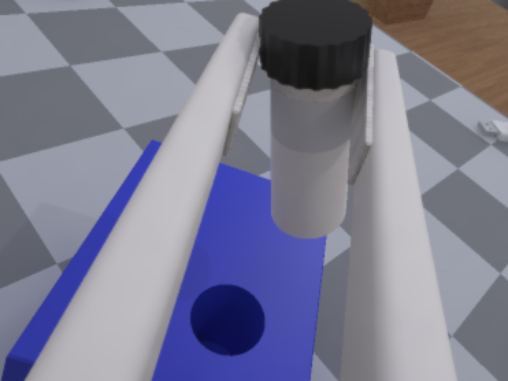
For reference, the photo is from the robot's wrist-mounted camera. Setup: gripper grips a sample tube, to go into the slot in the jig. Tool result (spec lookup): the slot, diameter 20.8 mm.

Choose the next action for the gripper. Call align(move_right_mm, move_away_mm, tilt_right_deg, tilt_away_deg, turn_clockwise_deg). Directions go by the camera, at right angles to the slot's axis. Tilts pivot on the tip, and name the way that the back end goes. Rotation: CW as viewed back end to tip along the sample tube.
align(-7.9, -9.2, 16, 8, 0)
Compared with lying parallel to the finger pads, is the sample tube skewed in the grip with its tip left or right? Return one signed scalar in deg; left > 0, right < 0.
-13
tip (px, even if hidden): [308, 210]
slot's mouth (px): [228, 317]
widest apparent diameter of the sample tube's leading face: 67 px
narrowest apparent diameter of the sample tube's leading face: 52 px
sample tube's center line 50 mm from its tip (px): [315, 47]
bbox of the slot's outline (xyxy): [190, 284, 265, 355]
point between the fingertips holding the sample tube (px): [313, 50]
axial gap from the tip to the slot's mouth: 36.4 mm
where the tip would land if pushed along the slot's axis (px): [265, 303]
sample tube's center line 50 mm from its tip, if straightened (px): [381, 53]
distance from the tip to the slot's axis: 12.1 mm
